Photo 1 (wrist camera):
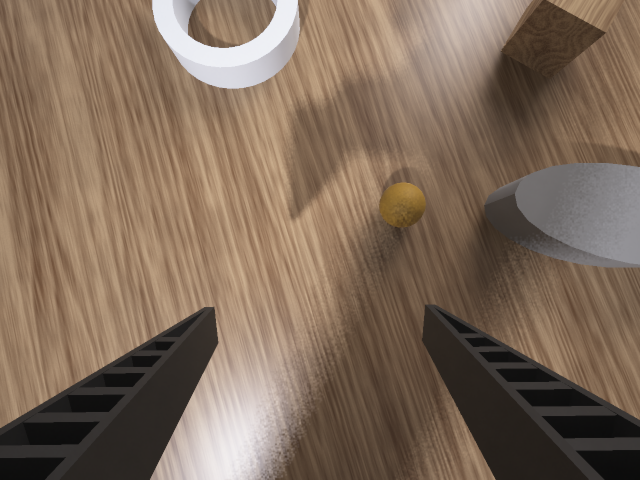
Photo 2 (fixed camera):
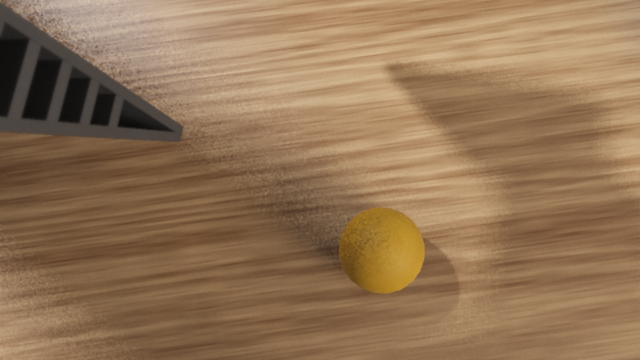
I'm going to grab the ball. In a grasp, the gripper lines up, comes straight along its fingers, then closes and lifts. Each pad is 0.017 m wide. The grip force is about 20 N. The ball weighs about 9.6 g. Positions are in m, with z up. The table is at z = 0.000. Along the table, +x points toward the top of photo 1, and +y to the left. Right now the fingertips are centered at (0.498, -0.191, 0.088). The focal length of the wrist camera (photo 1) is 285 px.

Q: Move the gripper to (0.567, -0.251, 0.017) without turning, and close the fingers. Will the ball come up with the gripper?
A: Yes
